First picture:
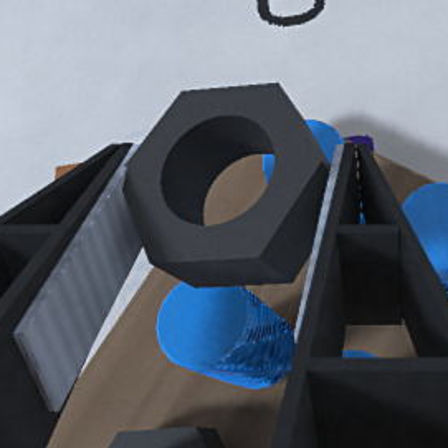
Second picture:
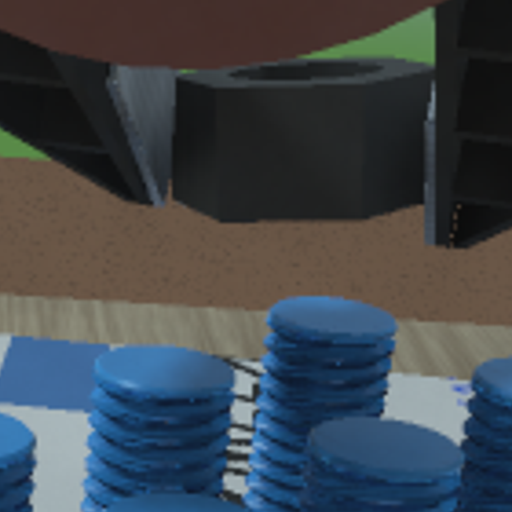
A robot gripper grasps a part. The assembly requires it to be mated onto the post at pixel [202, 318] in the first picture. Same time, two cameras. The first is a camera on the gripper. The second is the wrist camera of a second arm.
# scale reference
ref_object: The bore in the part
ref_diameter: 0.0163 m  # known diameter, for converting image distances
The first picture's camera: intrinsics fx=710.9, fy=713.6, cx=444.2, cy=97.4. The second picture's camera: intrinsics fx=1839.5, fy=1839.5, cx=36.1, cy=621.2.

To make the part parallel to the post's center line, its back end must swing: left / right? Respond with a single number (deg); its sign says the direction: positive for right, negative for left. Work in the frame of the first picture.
8
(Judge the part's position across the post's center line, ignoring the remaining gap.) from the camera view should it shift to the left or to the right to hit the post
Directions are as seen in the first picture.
to the left
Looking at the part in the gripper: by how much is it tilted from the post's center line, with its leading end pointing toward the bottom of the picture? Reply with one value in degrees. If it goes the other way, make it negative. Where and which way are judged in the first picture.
2
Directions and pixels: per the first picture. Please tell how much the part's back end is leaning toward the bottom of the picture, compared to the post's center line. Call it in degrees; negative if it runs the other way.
-2
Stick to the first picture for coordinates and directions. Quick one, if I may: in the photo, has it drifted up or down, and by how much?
Up, 14.6 mm
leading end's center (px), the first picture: (254,202)
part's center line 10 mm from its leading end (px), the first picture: (228,178)
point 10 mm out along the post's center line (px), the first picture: (182,307)
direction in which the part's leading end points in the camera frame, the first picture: [0.14, 0.47, 0.87]
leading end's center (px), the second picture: (305,200)
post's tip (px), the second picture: (166,366)
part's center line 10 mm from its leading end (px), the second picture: (305,106)
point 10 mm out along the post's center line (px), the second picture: (175,275)
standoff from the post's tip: 16.2 mm
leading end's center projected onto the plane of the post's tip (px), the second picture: (285,343)
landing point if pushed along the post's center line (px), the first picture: (276,231)
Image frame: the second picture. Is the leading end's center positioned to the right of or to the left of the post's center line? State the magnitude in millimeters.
right, 12.8 mm
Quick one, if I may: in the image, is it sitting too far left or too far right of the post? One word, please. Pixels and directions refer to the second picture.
right
